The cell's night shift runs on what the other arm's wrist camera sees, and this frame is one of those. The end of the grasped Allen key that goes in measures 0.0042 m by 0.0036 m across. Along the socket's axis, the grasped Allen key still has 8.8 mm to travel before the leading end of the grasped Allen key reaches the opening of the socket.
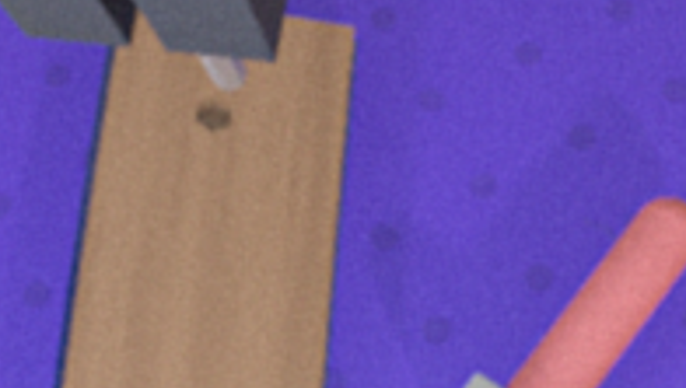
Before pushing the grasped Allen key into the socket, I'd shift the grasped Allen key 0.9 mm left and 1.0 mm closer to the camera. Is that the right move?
Not yet. Swing the grasped Allen key's rear end 16 degrees right and 11 degrees farther from the camera, pivoting on its tip. Turn it 4 degrees counterclockwise, as seen from its rear end. Then make that move, and slide it straight in.
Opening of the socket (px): (213, 114)
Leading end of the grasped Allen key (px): (231, 76)
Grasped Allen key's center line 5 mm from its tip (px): (222, 61)
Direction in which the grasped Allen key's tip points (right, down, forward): [0.02, 0.29, 0.96]
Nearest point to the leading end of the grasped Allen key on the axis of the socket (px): (221, 81)
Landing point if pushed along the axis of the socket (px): (222, 109)
